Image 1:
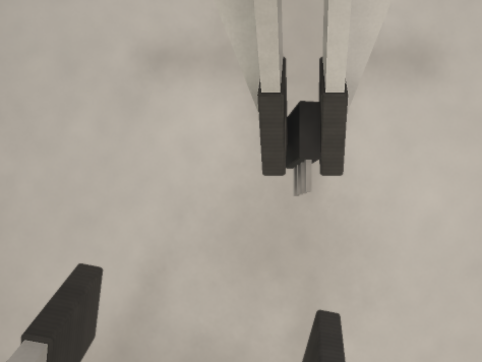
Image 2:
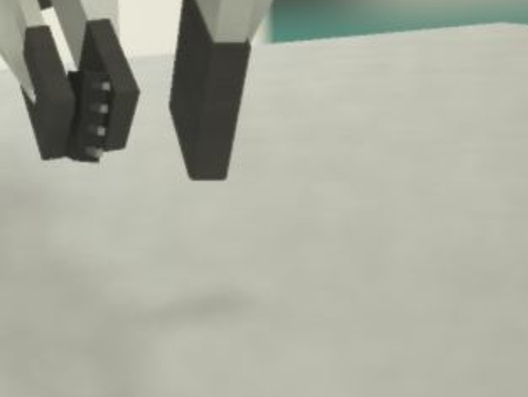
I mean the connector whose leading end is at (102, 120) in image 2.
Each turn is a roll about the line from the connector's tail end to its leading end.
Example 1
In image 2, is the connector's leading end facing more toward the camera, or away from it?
toward
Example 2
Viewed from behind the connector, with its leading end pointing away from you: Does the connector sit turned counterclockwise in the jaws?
yes
